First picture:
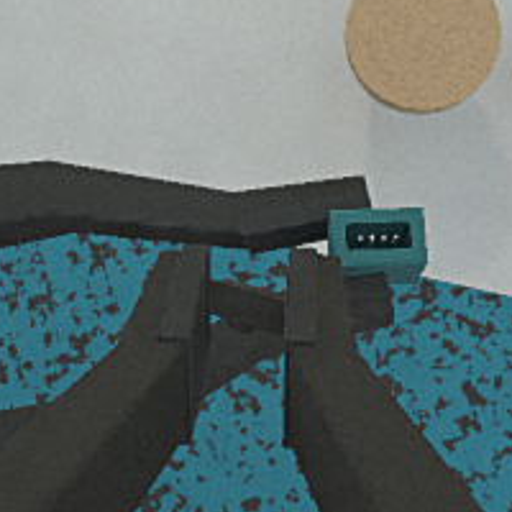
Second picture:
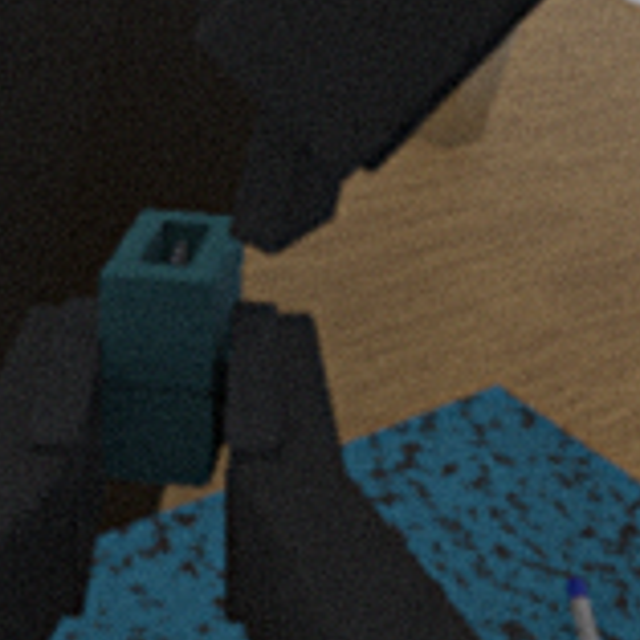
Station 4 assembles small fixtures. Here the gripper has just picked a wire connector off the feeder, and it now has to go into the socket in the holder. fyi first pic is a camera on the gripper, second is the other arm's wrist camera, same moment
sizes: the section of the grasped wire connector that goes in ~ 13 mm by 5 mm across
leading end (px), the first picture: (255, 299)
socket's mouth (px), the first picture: (378, 235)
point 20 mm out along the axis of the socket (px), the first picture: (386, 210)
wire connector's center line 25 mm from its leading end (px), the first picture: (245, 306)
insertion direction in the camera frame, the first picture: [0.01, 0.39, 0.92]
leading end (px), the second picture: (281, 228)
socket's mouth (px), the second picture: (176, 242)
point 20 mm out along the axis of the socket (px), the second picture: (178, 63)
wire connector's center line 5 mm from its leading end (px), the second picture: (295, 177)
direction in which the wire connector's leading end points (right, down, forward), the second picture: [-0.22, 0.94, 0.27]
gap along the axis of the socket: 11.9 mm
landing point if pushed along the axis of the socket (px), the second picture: (278, 352)
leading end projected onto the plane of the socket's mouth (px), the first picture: (257, 310)

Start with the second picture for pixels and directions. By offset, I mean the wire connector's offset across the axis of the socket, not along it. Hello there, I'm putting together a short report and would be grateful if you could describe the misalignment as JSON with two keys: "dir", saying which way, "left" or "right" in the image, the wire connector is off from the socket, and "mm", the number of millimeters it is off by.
{"dir": "right", "mm": 10.3}

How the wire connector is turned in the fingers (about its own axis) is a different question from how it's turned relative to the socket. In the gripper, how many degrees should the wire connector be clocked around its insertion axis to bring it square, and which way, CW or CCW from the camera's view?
14° CCW

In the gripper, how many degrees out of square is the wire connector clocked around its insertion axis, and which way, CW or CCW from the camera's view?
14° CW

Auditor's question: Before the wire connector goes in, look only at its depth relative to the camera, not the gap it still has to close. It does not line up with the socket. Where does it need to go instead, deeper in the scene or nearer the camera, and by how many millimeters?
Deeper in the scene, 27.8 mm

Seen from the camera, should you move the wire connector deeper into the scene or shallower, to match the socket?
Deeper

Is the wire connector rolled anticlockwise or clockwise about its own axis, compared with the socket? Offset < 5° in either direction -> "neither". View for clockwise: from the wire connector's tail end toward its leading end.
clockwise

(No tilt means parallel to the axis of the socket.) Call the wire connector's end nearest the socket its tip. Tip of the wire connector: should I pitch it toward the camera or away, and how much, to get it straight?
Toward, 4°

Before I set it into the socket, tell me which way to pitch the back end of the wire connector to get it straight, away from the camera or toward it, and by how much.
Away from the camera by 4°

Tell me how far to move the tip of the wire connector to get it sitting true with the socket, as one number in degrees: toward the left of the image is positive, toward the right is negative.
-12°

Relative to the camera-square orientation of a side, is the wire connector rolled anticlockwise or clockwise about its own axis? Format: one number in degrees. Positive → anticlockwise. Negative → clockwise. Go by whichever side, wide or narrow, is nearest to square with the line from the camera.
-20

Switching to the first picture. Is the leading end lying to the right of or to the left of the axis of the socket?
left

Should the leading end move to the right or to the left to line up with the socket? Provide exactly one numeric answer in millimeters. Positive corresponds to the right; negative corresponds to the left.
25.3
